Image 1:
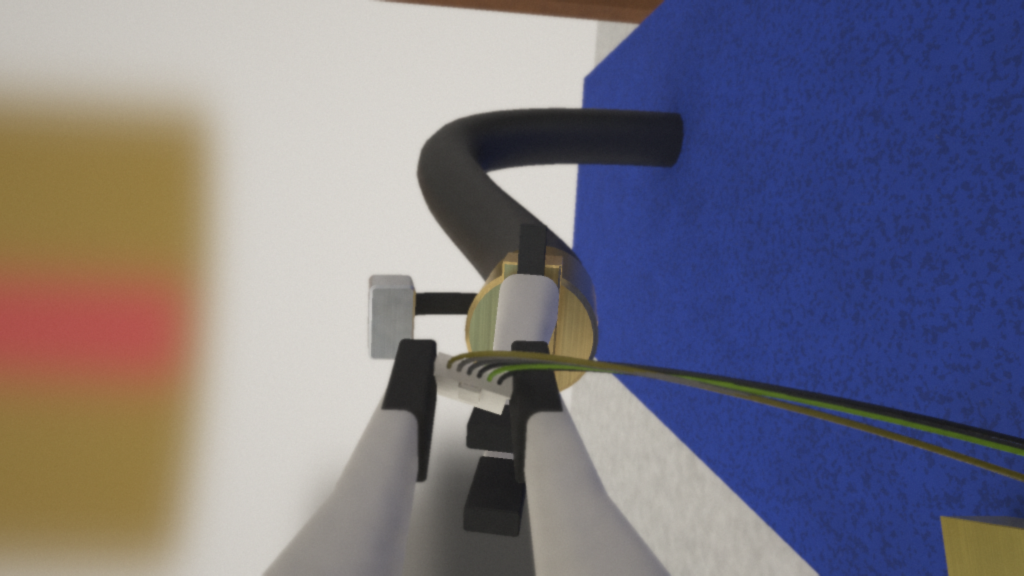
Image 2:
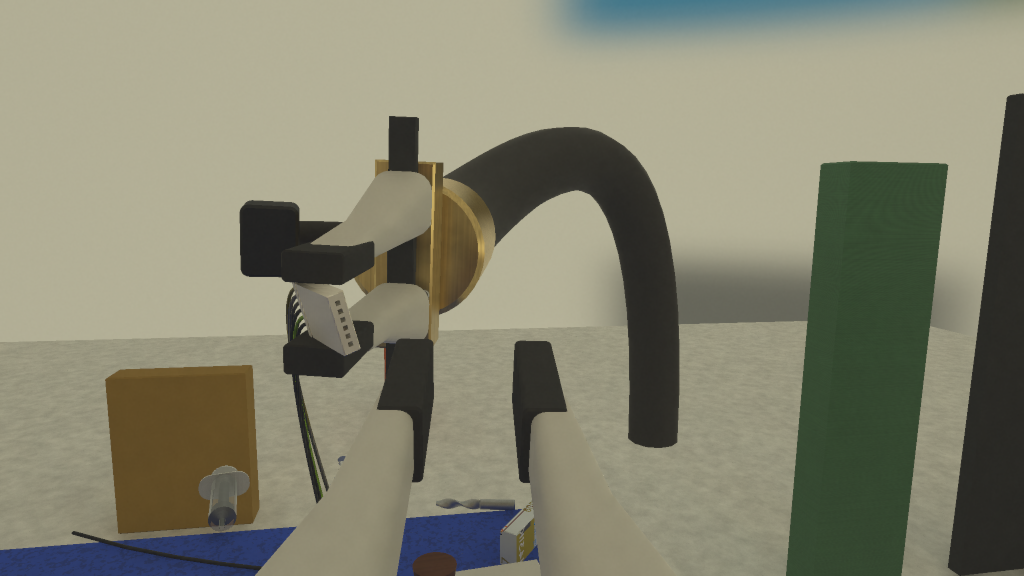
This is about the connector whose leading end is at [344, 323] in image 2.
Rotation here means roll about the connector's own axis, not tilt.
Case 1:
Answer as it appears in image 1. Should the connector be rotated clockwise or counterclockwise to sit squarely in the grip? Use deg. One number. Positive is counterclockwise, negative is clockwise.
17

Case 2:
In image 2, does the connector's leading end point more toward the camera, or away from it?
Toward
